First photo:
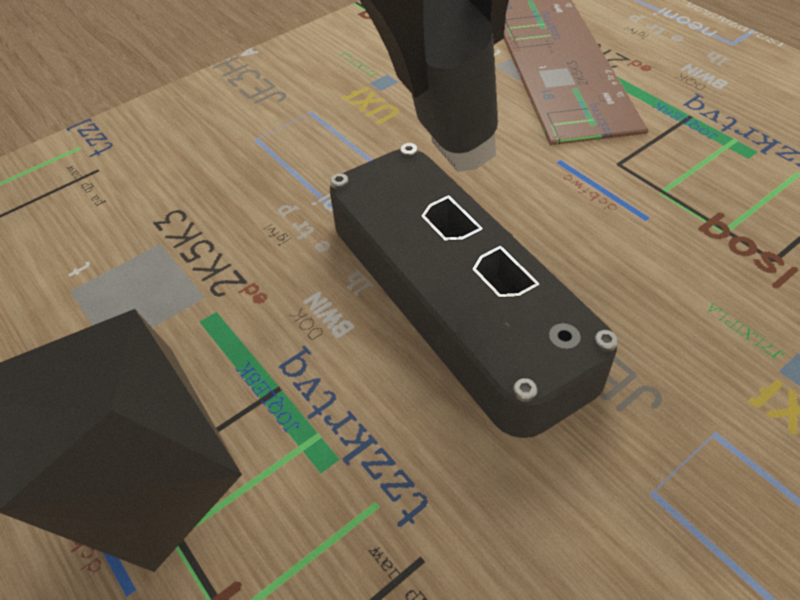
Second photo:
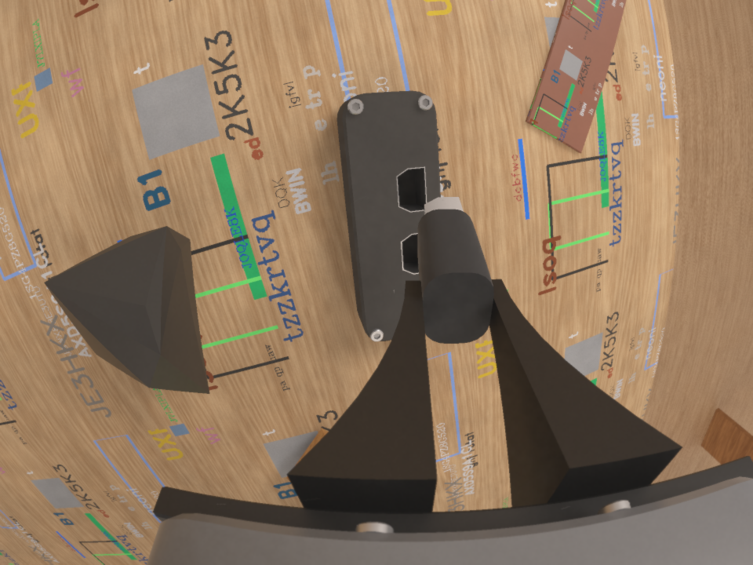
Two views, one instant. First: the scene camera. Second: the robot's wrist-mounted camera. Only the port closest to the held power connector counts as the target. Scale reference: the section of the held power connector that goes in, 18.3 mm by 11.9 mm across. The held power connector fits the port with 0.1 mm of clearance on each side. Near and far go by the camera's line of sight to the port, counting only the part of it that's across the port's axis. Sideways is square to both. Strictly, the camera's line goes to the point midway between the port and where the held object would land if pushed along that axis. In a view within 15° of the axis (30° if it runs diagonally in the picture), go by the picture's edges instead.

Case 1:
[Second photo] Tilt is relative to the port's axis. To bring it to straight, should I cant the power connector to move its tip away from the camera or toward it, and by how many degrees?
Tip toward the camera, 7°
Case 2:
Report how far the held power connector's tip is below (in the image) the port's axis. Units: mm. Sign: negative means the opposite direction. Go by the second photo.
4.8
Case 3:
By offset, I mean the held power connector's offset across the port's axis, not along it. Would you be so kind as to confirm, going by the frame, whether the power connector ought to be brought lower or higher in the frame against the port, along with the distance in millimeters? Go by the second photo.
Higher, 4.8 mm
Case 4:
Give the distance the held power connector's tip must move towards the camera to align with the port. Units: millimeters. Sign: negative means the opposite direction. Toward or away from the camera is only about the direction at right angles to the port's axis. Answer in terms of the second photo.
2.9
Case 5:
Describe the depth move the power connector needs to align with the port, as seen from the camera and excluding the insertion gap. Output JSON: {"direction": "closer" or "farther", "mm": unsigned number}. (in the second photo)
{"direction": "closer", "mm": 2.9}
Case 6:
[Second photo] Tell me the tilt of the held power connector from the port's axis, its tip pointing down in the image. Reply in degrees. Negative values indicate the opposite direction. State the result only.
-19
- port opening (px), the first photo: (449, 219)
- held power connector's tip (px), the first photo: (461, 146)
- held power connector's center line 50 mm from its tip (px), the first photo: (443, 28)
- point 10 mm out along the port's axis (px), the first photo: (449, 197)
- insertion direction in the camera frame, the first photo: [0.04, 0.64, 0.77]
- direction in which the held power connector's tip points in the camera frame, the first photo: [0.16, 0.35, 0.92]
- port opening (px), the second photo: (411, 190)
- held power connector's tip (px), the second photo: (441, 220)
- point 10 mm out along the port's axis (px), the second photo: (419, 193)
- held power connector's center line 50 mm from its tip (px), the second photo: (457, 309)
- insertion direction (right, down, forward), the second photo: [-0.21, -0.36, 0.91]
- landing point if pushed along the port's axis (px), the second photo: (412, 202)
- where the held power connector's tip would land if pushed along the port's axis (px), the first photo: (458, 229)
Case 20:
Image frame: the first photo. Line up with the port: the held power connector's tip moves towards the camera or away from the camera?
away
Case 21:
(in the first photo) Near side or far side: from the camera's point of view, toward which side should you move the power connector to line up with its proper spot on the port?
Far side
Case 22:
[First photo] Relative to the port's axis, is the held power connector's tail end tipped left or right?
left
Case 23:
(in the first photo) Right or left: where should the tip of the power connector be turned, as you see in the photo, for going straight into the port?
left
